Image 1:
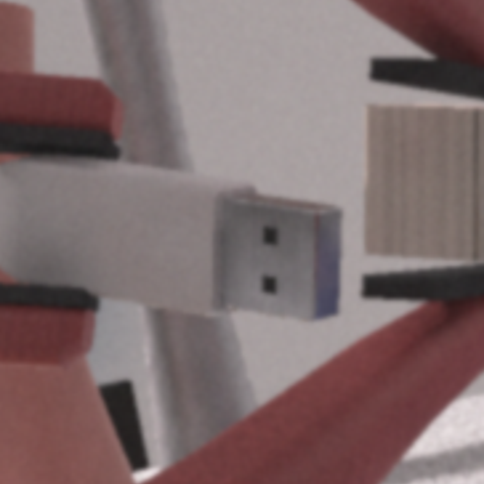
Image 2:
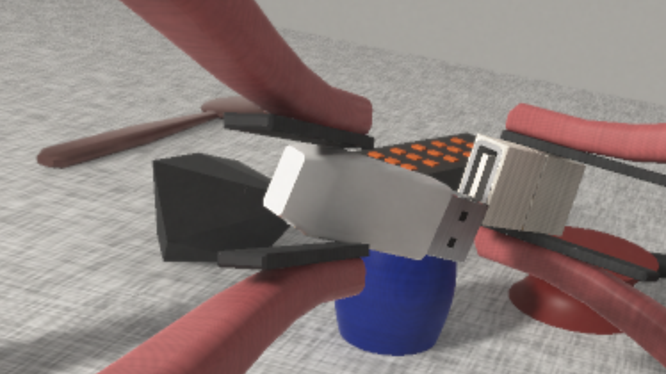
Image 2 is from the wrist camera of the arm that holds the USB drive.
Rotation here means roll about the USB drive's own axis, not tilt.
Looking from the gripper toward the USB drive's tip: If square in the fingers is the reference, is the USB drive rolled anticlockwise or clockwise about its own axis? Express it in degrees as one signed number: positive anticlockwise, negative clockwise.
-20
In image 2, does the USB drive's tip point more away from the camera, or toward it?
away
